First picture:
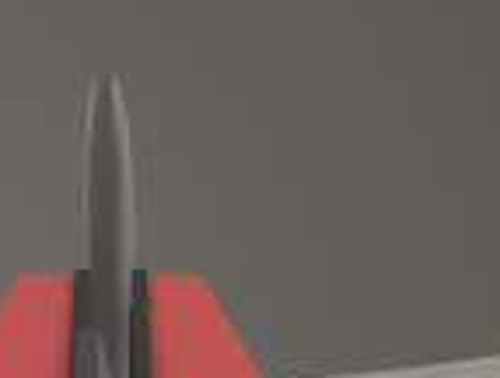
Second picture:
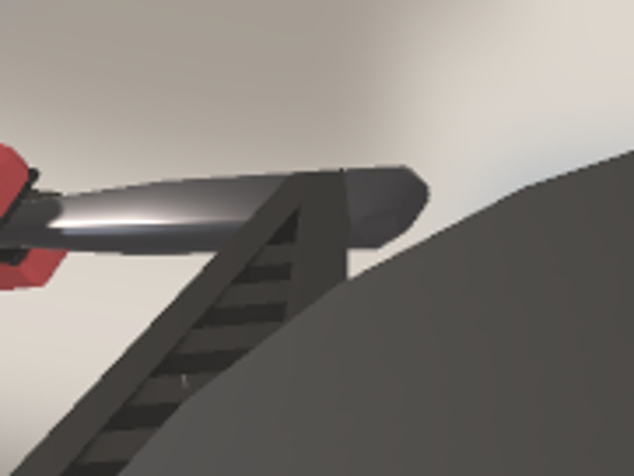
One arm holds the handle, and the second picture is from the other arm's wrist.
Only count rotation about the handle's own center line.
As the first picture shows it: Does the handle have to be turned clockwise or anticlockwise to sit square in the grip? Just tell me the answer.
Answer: clockwise
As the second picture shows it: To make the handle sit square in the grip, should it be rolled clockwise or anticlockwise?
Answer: anticlockwise
